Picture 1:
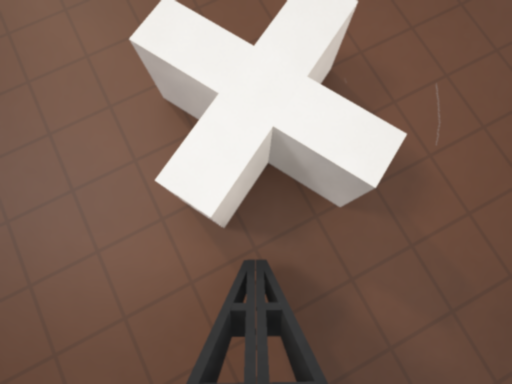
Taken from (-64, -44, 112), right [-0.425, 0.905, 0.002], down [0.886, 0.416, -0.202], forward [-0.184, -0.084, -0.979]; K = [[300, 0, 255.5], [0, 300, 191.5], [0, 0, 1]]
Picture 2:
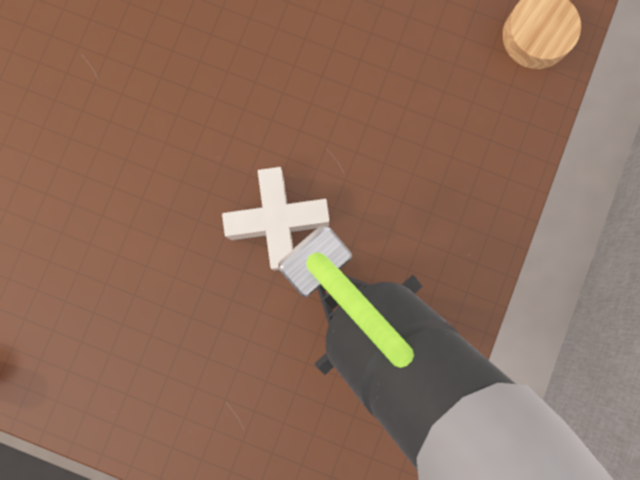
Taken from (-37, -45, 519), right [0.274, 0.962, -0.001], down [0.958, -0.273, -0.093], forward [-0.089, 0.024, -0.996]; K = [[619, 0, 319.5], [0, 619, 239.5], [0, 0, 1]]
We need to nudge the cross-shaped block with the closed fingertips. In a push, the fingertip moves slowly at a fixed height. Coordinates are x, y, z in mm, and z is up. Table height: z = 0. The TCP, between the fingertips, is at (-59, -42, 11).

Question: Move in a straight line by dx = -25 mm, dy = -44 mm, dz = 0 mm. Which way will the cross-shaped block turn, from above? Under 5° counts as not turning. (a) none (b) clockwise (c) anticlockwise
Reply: b

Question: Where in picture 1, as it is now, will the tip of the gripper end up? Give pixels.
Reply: (174, 147)

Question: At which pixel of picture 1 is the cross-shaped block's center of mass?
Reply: (261, 112)

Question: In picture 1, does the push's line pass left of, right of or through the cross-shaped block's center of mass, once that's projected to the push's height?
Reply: Left of it

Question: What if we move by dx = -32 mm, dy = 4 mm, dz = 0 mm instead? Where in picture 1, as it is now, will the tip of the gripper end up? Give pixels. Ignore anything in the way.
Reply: (305, 186)

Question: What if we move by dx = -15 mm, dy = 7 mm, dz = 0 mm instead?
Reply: (292, 234)

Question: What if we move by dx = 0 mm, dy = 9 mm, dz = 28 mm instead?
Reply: (290, 290)

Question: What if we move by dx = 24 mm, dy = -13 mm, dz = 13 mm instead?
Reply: (173, 332)
